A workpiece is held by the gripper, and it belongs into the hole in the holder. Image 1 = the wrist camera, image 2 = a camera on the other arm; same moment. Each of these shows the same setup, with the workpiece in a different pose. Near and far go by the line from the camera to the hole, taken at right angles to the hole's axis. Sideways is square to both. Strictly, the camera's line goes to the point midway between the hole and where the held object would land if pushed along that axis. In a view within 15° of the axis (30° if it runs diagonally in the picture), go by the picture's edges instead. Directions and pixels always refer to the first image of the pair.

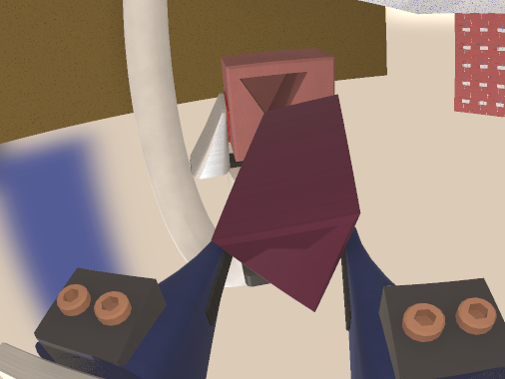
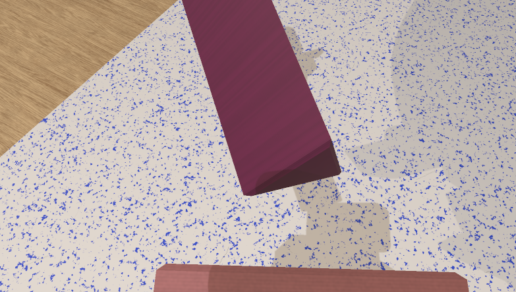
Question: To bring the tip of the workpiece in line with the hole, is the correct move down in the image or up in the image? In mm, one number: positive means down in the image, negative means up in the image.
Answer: -6.7
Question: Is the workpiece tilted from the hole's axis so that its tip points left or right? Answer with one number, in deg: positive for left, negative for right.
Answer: -20
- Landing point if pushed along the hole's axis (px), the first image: [290, 104]
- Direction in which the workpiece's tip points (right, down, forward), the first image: [0.01, -0.44, 0.90]
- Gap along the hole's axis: 29.6 mm

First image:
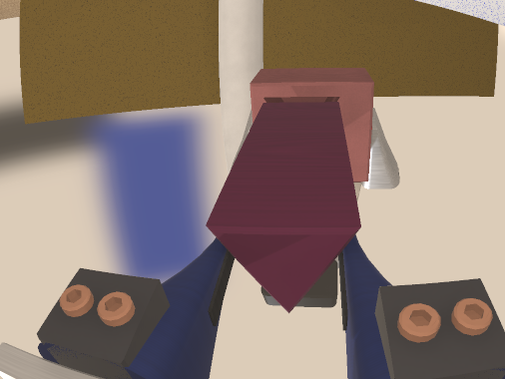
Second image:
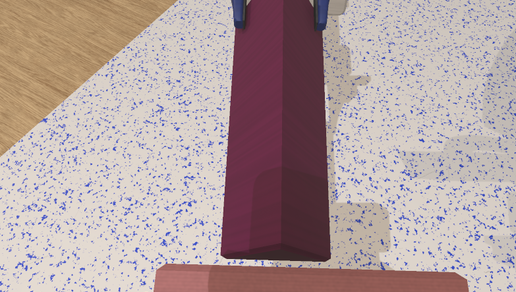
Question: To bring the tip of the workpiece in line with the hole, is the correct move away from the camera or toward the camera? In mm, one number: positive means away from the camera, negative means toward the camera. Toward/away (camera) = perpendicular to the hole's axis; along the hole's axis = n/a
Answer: 0.0
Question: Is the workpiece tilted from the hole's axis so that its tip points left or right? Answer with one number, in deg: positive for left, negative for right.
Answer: 0
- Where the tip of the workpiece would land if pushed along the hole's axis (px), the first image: [301, 117]
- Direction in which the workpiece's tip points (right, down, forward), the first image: [0.01, -0.44, 0.90]
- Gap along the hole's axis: 5.8 mm

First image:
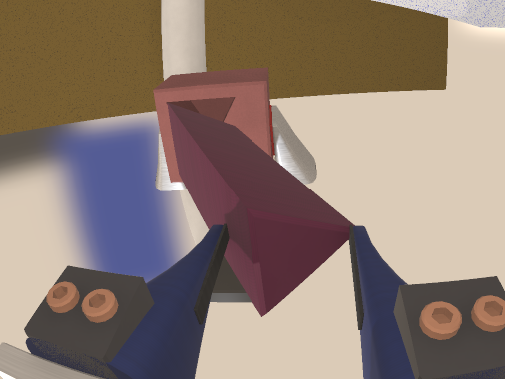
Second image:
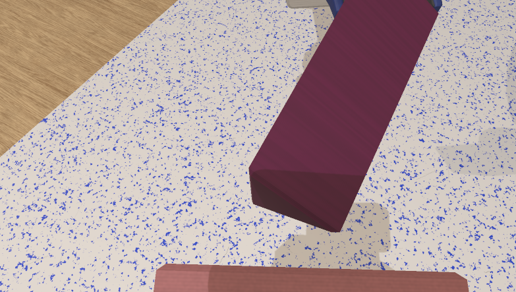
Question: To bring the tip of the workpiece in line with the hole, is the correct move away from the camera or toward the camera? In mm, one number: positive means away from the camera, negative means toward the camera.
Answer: +0.3
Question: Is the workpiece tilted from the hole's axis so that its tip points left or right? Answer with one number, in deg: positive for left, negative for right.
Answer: +21
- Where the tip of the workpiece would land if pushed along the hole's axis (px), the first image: [201, 118]
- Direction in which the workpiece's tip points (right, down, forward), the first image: [-0.53, -0.36, 0.76]
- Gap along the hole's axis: 21.7 mm

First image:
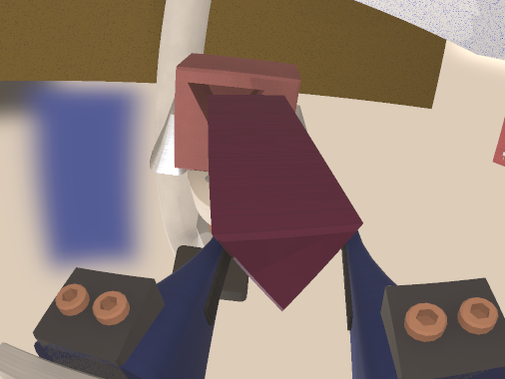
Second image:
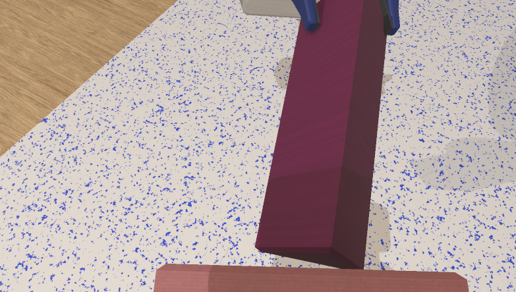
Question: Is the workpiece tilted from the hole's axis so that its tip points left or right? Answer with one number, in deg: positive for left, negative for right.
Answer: +10
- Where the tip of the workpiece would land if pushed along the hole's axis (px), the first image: [246, 110]
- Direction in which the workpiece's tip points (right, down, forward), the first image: [-0.27, -0.47, 0.84]
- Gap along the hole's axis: 5.4 mm

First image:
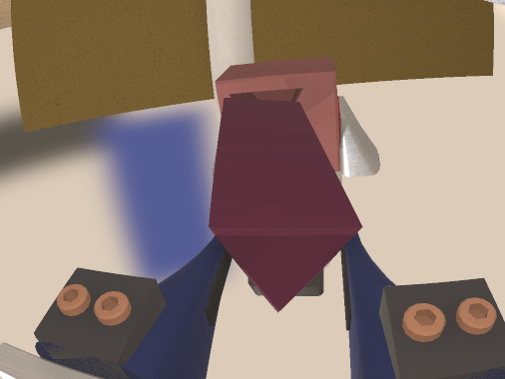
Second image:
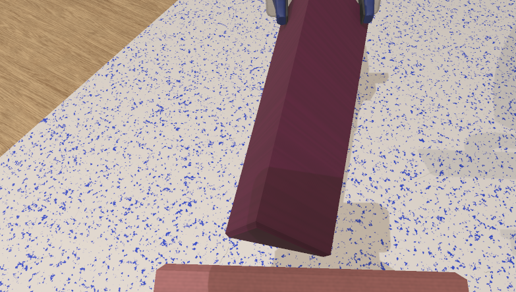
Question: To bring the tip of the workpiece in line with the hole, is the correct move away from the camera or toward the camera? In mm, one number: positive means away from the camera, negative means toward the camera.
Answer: -1.1
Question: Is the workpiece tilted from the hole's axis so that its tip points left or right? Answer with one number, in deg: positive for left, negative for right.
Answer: +10
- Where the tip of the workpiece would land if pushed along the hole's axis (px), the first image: [263, 111]
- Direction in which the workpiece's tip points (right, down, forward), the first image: [-0.19, -0.45, 0.87]
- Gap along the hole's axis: 10.3 mm
